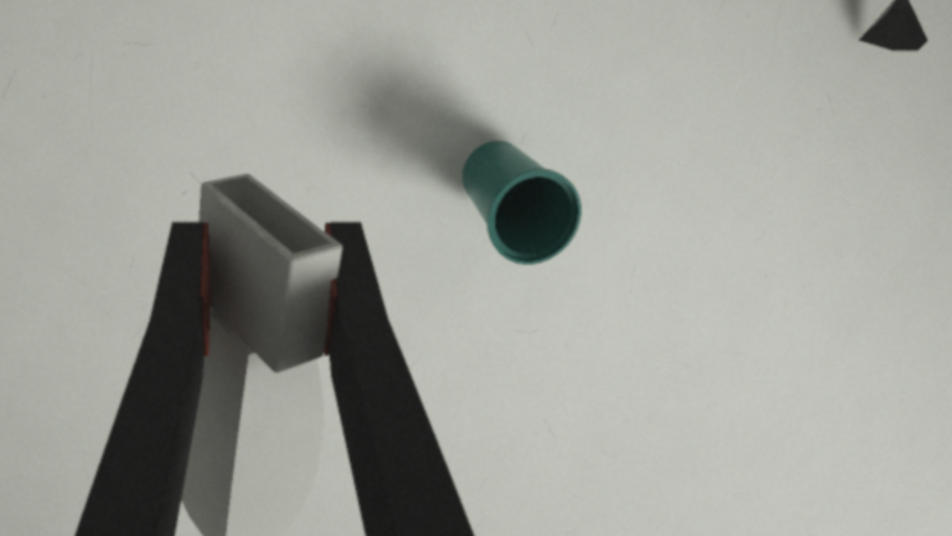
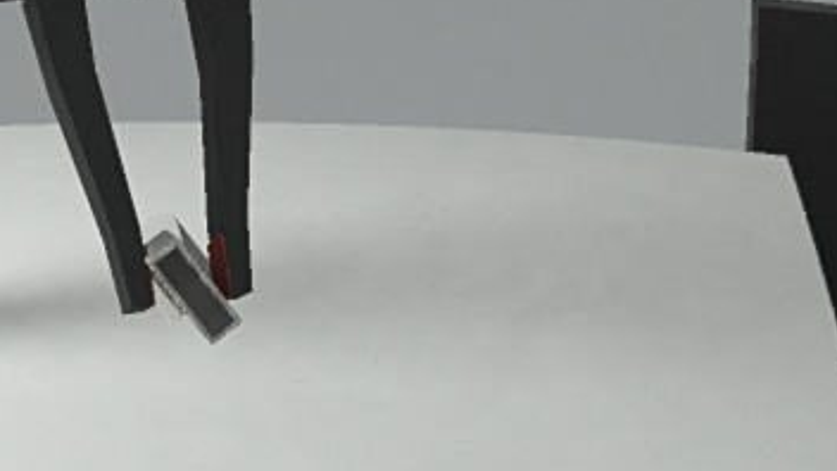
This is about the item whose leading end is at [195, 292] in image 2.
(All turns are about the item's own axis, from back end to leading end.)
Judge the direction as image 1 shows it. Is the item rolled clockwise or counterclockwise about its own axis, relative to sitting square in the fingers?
Counterclockwise
